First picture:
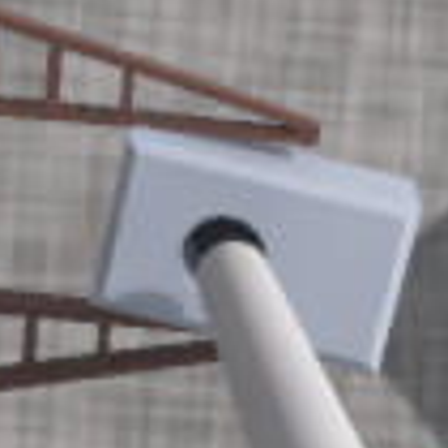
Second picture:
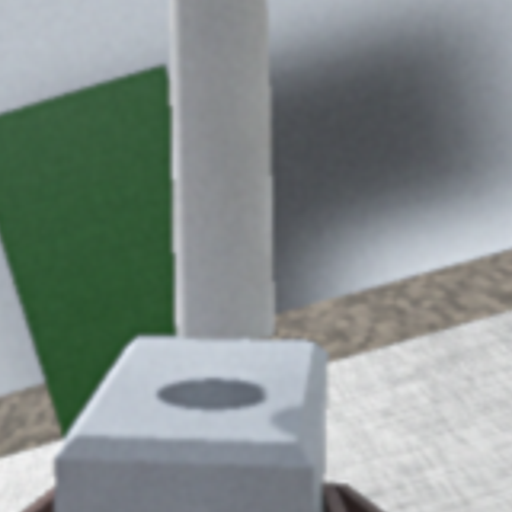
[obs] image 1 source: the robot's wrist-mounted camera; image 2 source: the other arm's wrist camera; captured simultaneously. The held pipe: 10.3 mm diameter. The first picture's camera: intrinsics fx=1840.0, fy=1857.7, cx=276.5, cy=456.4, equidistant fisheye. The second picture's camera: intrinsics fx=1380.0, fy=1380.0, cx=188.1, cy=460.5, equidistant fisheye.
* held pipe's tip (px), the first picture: (232, 278)
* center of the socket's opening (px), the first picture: (223, 258)
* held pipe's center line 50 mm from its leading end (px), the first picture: (272, 373)
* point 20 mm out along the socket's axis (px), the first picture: (216, 289)
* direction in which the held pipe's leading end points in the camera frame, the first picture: [-0.11, -0.31, 0.95]
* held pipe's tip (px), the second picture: (225, 334)
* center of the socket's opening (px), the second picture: (213, 393)
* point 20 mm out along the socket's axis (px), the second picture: (212, 208)
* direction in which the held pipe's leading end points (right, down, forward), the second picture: [0.02, 0.98, 0.21]
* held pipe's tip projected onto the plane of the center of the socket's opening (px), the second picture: (225, 389)
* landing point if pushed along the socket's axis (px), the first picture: (234, 269)
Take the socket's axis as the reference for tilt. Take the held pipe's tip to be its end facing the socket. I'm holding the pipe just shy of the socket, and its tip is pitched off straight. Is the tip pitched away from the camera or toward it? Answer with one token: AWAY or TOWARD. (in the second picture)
TOWARD
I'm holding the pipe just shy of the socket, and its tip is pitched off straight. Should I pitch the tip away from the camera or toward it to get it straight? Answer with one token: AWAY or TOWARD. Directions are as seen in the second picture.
AWAY
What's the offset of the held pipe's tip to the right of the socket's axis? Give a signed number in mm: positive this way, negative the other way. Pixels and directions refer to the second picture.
1.3
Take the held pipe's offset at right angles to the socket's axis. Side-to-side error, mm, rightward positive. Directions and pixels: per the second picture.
1.3 mm
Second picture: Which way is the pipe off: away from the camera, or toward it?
away
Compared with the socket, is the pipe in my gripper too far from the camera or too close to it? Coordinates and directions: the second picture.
It's too far from the camera.
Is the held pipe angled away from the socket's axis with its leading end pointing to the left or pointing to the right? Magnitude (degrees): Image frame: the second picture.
right, 1°
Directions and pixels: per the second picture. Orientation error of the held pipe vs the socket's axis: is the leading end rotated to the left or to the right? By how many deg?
right, 1°
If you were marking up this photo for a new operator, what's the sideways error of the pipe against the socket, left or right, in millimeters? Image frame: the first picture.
Right, 1.6 mm
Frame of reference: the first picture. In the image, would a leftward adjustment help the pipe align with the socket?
Yes
